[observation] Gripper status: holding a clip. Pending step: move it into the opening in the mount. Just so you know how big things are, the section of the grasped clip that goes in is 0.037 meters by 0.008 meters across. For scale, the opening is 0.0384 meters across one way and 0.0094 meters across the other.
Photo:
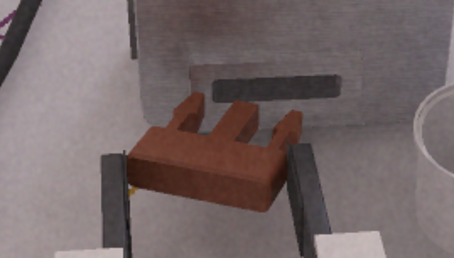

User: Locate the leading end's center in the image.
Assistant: (247, 113)
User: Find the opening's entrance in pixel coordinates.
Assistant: (277, 88)
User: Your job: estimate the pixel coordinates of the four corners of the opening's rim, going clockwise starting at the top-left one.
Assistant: (211, 79), (342, 74), (340, 97), (212, 103)
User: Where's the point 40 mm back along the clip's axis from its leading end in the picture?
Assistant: (201, 177)
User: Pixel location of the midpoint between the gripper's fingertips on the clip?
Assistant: (207, 170)
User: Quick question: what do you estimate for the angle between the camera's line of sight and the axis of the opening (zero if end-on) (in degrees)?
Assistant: 43°
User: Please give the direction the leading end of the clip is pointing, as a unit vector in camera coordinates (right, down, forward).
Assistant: [0.20, -0.51, 0.84]
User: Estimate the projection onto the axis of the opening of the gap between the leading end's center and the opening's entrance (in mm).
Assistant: 9 mm
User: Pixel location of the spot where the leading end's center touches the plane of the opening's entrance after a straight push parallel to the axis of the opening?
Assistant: (244, 91)
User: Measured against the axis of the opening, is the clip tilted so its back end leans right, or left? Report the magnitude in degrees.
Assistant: left, 21°
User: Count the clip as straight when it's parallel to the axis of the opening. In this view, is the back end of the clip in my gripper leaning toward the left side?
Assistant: Yes
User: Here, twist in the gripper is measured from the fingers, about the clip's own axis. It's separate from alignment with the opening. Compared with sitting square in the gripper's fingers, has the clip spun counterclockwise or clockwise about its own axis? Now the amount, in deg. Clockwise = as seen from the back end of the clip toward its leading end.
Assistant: clockwise, 3°
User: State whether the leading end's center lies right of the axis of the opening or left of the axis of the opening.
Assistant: left
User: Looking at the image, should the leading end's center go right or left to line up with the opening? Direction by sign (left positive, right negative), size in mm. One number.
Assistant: -10
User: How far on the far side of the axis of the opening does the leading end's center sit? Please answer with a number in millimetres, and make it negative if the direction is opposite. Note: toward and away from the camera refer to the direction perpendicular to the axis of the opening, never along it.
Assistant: 0
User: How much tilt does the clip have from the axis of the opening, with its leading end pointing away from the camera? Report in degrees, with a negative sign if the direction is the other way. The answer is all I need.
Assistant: 19
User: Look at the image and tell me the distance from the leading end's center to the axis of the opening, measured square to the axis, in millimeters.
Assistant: 10 mm
